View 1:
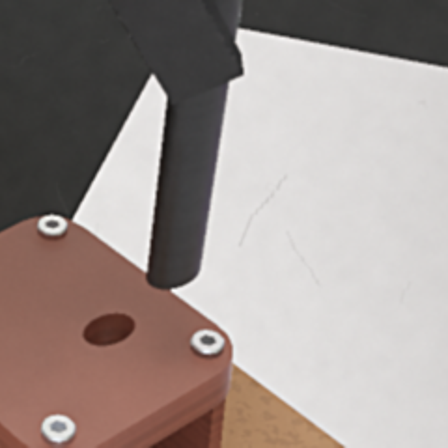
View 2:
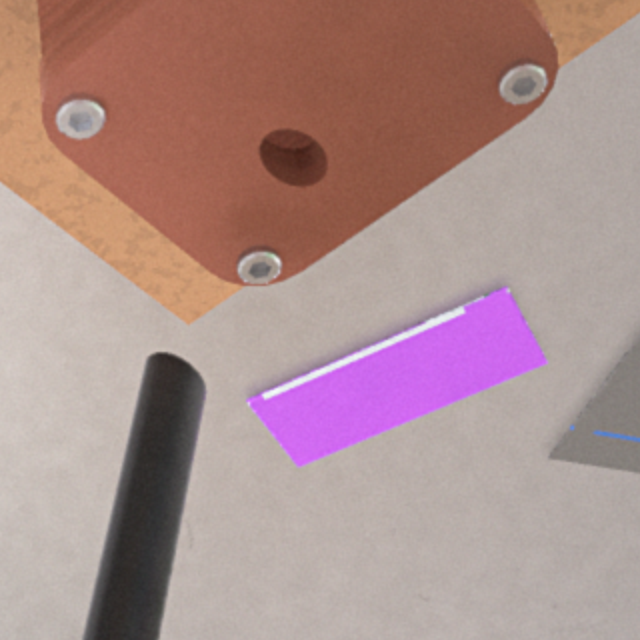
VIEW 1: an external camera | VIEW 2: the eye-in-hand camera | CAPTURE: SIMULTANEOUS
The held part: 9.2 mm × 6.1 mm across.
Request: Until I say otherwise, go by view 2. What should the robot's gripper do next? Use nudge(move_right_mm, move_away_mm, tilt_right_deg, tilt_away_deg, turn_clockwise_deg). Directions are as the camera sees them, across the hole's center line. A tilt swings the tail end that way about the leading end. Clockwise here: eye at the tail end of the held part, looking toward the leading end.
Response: nudge(17.8, -5.6, 14, 2, -11)
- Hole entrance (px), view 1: (109, 329)
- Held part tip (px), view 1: (173, 271)
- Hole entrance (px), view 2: (293, 158)
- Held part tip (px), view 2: (175, 379)
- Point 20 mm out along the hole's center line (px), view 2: (320, 273)
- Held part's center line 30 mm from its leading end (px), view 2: (129, 598)
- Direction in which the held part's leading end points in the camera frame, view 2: [0.13, -0.77, 0.62]
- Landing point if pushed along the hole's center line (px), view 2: (153, 221)
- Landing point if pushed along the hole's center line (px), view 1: (163, 401)

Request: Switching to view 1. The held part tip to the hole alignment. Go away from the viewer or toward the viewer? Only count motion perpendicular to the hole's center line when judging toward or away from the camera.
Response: Away
